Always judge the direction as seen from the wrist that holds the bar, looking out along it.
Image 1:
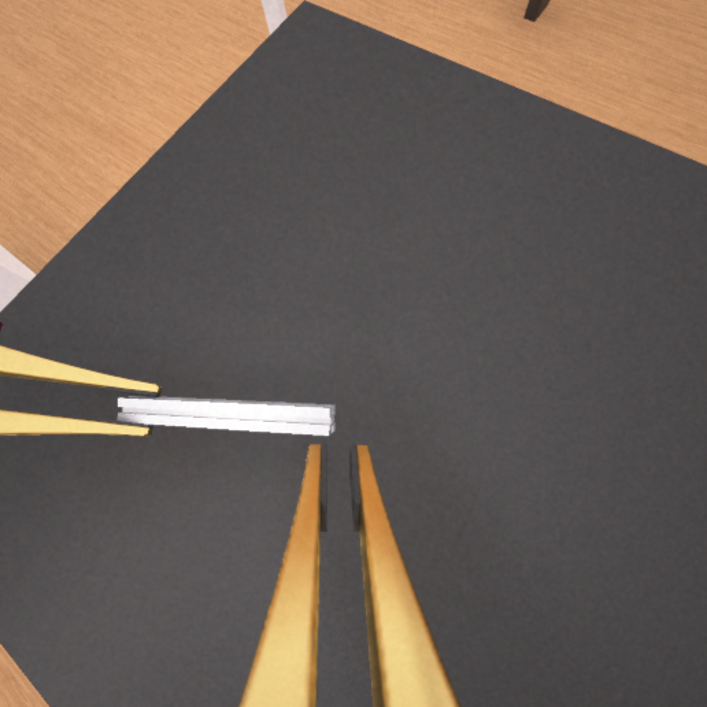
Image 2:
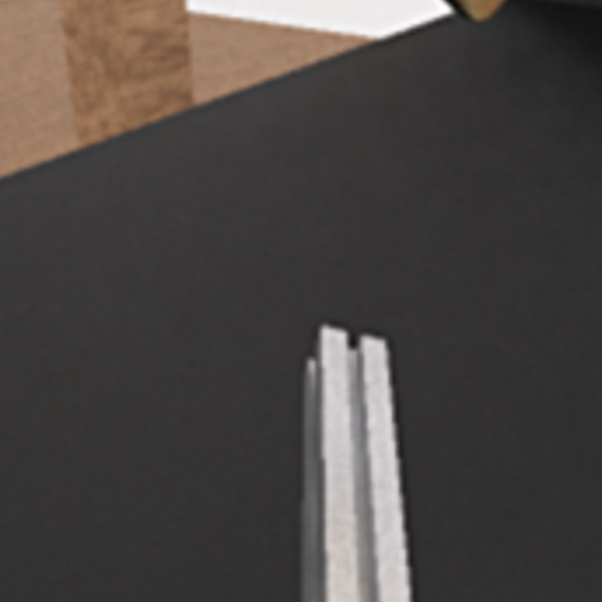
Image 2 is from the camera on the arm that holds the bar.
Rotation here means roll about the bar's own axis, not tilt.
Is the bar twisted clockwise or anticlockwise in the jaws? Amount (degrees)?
Clockwise, 16.1 degrees
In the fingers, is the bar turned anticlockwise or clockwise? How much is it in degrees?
Clockwise, 16.1 degrees
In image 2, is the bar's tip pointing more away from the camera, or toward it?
Away
